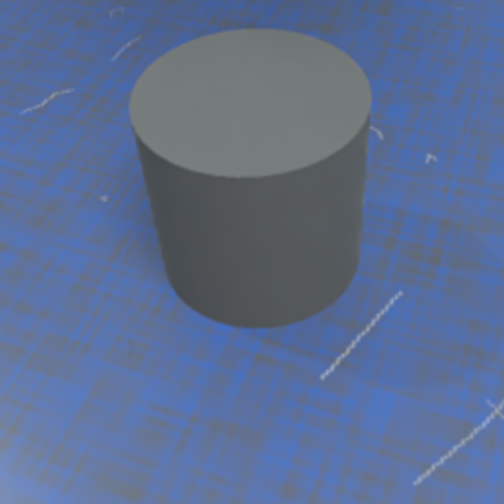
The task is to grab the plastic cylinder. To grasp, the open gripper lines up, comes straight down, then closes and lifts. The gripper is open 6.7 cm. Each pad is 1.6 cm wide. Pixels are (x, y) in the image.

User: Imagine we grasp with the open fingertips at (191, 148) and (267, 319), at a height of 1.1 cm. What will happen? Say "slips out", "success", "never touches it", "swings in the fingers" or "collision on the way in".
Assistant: success
